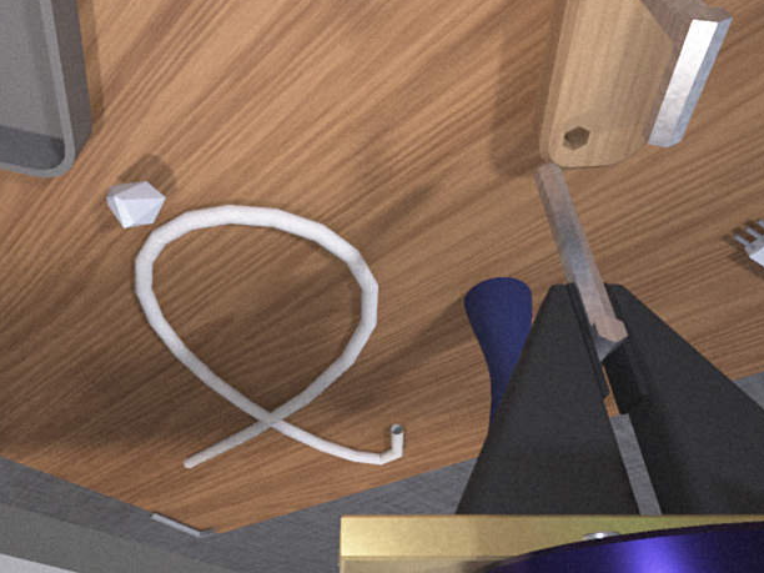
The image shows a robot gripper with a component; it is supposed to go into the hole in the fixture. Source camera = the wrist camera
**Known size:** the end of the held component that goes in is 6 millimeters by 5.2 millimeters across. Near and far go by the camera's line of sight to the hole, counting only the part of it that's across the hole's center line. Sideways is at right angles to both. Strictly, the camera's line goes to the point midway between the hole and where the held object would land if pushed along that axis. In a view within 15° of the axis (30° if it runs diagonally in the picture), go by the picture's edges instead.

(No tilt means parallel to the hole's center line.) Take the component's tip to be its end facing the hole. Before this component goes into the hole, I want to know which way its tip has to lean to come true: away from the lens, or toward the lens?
Away from the lens
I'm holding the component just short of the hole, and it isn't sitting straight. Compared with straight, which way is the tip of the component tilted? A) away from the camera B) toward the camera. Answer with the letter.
B
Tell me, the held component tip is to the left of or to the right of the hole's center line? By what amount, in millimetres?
left, 8 mm
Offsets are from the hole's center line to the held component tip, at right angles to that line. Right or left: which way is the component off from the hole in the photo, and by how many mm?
Left, 8 mm
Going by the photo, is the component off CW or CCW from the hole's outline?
It's off 6.8° CW.
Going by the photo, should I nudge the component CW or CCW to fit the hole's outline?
Nudge it 6.8° CCW.
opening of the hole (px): (576, 138)
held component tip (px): (546, 171)
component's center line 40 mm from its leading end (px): (594, 308)
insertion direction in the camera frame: [0.07, -0.77, 0.63]
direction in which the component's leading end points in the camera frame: [0.00, -0.82, 0.57]
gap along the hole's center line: 14 mm
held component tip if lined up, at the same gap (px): (589, 171)
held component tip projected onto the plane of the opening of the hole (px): (536, 138)
